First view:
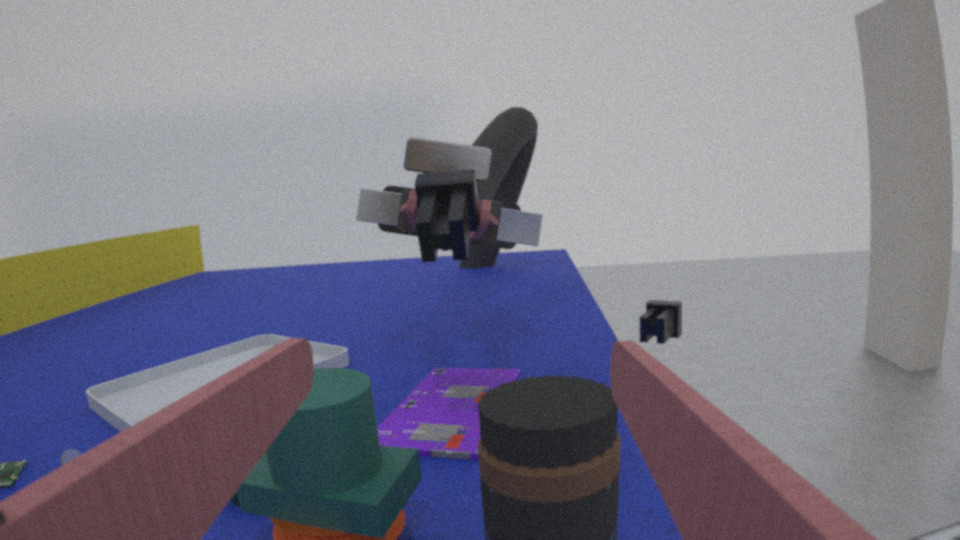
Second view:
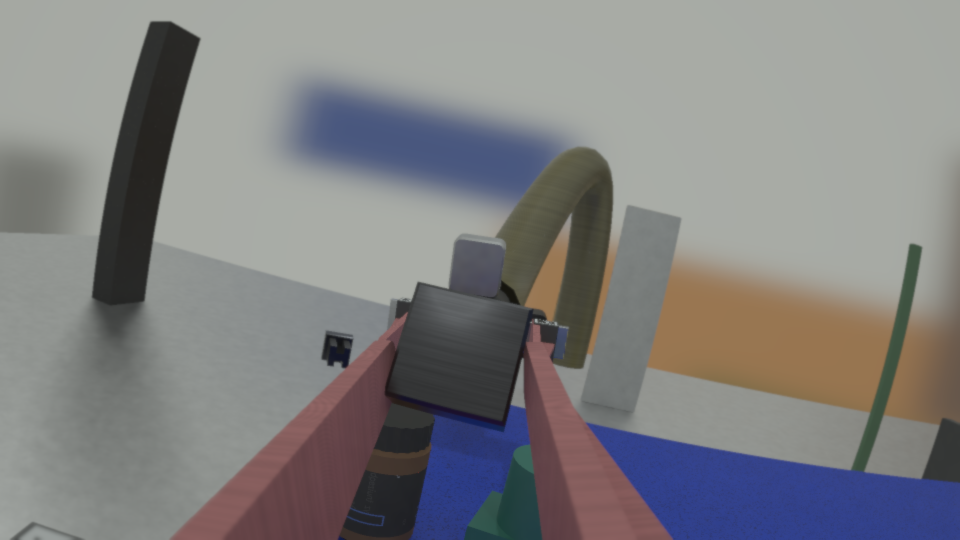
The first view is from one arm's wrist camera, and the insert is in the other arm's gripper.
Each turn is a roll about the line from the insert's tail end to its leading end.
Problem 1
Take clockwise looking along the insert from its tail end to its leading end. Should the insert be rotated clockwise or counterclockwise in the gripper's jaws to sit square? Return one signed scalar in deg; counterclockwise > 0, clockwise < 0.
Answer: 14

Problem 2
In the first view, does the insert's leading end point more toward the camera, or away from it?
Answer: toward

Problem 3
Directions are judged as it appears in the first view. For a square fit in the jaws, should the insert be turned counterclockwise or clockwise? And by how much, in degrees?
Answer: clockwise, 14°

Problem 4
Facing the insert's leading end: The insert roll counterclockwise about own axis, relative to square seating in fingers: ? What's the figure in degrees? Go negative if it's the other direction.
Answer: 14

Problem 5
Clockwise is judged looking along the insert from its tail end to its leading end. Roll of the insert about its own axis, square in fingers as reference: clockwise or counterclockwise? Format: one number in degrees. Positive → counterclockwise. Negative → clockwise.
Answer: -14
